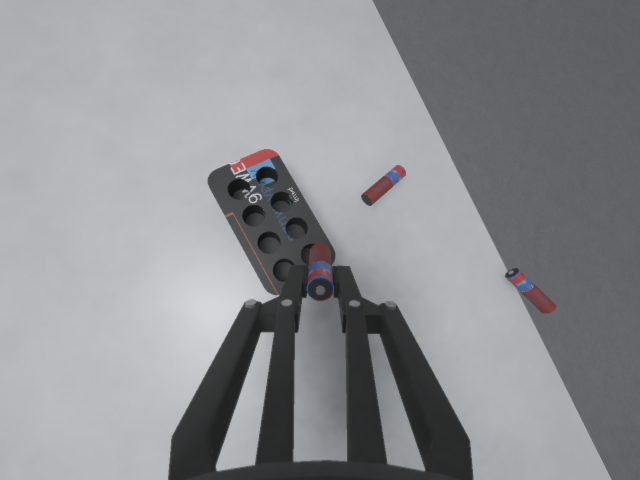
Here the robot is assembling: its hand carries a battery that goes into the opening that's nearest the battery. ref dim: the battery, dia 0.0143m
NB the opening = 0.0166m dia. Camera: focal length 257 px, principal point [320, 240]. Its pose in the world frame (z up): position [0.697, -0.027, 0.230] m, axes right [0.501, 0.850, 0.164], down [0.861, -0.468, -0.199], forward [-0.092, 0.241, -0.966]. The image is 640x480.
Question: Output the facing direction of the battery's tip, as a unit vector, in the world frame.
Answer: [-0.37, 0.38, -0.84]

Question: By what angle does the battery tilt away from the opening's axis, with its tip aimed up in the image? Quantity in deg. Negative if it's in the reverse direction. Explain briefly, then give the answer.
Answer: Tip at [320, 252]
50 mm back along its center line: [320, 289]
If it were straight, that would be at [336, 237]
The difference has a component of 50.5 px down in the image
At about 1.95 px/mm, that's 50.5 / 1.95 = 25.9 mm
Its rear end leans asin(25.9 / 50) = 31° that way, so its tip points up in the image
So: 31

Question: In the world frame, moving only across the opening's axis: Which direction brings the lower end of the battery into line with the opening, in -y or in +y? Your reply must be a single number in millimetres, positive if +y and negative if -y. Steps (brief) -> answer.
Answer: Move right ≈ -4.4 mm, along [0.51, 0.86, 0.00]
Move down in the image ≈ 0.1 mm, along [0.86, -0.51, 0.00]
y: -4.4 × 0.86 + 0.1 × -0.51 = -3.8 mm
So: -3.8

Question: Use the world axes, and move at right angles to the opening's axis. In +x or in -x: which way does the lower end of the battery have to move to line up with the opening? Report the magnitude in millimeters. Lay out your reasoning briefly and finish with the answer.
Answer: Move right ≈ -4.4 mm, along [0.51, 0.86, 0.00]
Move down in the image ≈ 0.1 mm, along [0.86, -0.51, 0.00]
x: -4.4 × 0.51 + 0.1 × 0.86 = -2.2 mm
So: -x, 2.2 mm

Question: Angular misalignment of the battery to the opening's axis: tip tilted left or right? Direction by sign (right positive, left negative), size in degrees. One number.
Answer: 8

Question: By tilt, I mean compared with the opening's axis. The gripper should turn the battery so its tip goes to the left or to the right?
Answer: So the tip goes to the left.

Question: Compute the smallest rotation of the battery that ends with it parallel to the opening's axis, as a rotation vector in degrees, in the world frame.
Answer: [-23, -23, 0]
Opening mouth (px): [312, 254]
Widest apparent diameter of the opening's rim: 23 px
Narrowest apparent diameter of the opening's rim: 22 px
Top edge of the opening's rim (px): [312, 243]
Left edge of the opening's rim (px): [300, 254]
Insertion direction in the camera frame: [-0.16, 0.20, 0.97]
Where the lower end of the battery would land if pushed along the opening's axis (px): [317, 254]
